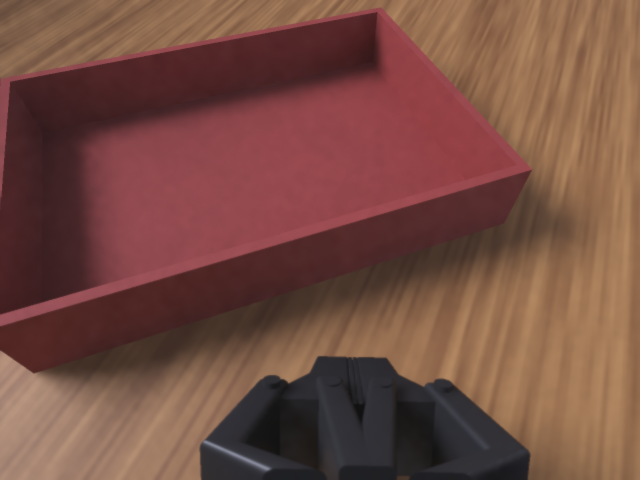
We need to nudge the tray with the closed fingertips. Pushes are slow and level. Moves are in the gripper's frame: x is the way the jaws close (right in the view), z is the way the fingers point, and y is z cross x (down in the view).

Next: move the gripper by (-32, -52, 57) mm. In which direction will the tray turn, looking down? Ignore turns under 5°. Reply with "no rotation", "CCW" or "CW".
no rotation

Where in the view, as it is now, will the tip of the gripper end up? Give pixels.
(268, 196)

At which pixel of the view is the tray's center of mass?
(248, 160)

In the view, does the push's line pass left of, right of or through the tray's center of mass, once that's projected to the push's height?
Through it

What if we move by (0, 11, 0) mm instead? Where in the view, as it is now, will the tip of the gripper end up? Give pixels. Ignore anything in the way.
(350, 420)

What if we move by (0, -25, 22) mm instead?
(349, 287)

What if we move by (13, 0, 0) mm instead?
(396, 389)
